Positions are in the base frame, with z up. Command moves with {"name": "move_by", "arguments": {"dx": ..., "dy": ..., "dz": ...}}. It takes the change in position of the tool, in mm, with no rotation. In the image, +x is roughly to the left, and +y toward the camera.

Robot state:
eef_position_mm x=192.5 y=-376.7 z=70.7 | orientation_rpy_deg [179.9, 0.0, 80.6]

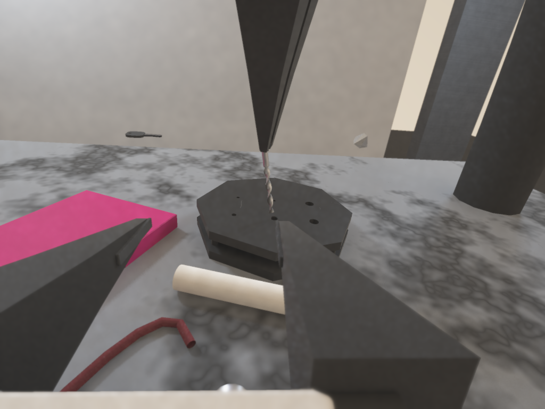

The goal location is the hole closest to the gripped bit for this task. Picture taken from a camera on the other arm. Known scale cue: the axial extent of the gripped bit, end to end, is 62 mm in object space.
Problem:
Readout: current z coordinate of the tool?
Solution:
70.7
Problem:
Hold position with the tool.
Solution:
{"name": "move_by", "arguments": {"dx": 0.0, "dy": 0.0, "dz": 0.0}}
